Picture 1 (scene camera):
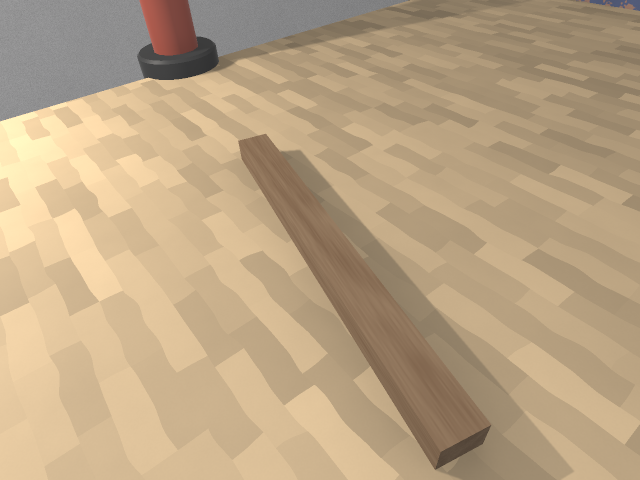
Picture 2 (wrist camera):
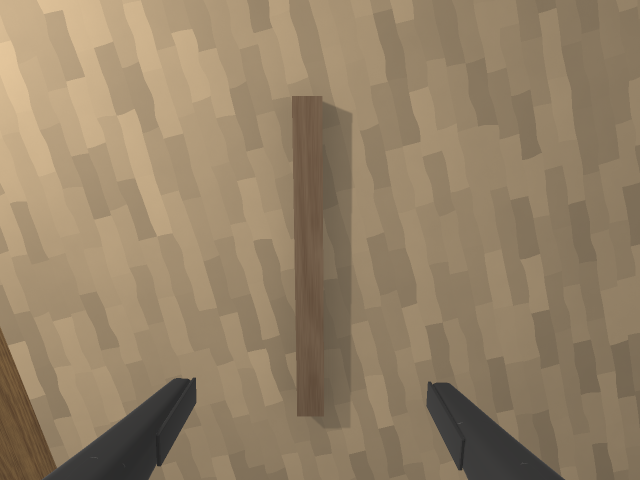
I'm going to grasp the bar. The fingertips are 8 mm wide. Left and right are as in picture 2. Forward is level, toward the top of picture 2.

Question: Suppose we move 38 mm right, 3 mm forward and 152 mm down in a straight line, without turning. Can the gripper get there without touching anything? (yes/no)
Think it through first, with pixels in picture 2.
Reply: Path of the gripper's tip: (312, 391) to (367, 271)
Height above the table: 197 mm to 46 mm
Nothing is in the way.
Answer: yes
